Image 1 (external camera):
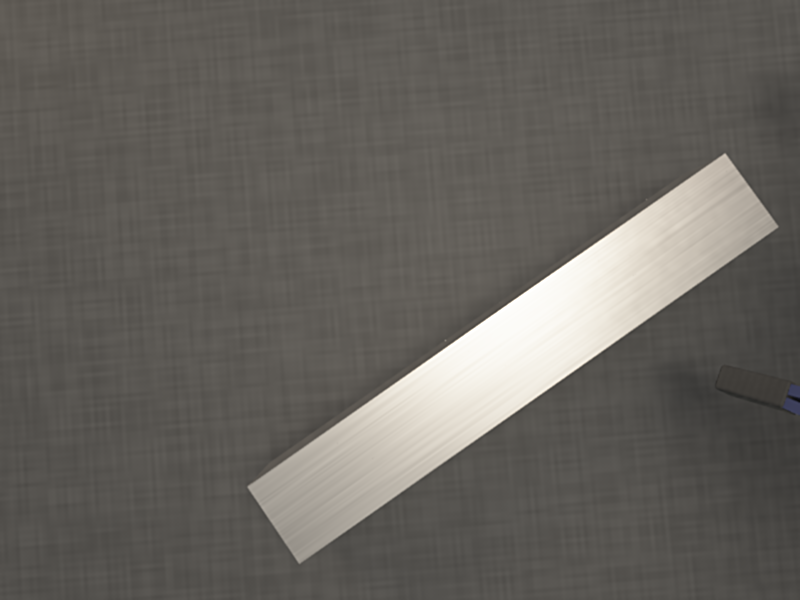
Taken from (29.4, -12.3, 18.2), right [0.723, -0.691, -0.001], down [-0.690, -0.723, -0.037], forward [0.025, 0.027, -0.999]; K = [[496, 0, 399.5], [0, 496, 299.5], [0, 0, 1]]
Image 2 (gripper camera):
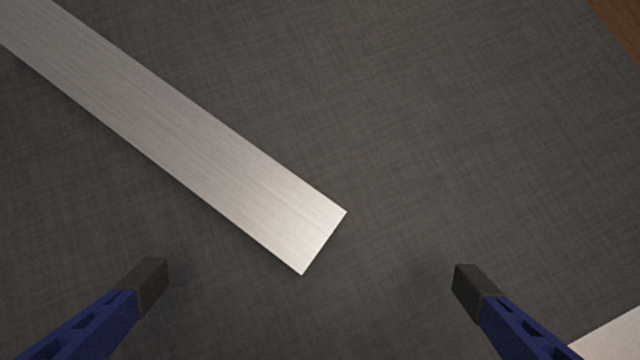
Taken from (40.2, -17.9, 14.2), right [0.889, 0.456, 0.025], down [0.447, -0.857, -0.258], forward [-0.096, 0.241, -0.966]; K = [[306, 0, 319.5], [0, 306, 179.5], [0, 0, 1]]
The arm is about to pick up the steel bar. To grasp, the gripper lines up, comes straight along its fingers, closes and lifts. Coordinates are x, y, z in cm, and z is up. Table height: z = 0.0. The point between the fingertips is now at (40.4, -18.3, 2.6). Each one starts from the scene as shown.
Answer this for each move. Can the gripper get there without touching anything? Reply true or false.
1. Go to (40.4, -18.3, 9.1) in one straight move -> true
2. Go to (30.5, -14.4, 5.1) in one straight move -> true
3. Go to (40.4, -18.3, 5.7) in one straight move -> true
